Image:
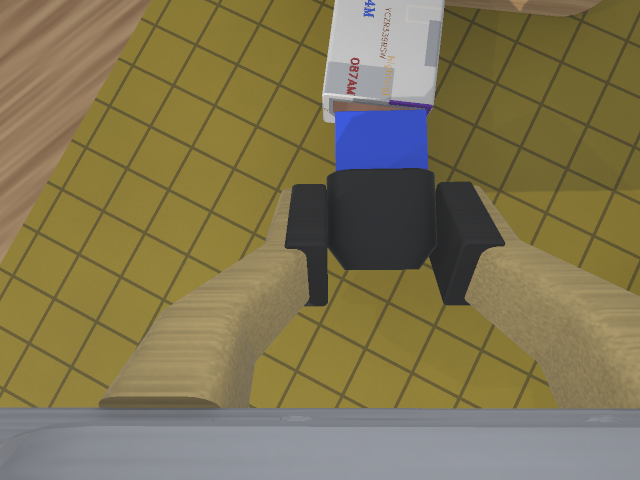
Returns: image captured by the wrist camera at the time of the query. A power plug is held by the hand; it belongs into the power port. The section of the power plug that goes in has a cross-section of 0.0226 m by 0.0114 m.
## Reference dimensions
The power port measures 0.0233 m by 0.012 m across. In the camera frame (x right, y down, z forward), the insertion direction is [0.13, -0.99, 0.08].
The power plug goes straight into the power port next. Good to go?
No. Tilt the power plug's tail end 8 degrees left, pivoting on its leading end. Shift the power plug 1.2 mm left and 6.0 mm farther from the camera. Then push it straight in.
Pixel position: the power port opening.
(373, 115)
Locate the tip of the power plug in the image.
(377, 119)
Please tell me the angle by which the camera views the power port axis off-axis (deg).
65
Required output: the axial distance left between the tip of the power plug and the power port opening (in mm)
3.9
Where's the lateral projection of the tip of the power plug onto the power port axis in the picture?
(372, 128)
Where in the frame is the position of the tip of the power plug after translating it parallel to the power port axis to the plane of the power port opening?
(379, 105)
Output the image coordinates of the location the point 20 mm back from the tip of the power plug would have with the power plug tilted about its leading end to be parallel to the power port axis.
(368, 193)
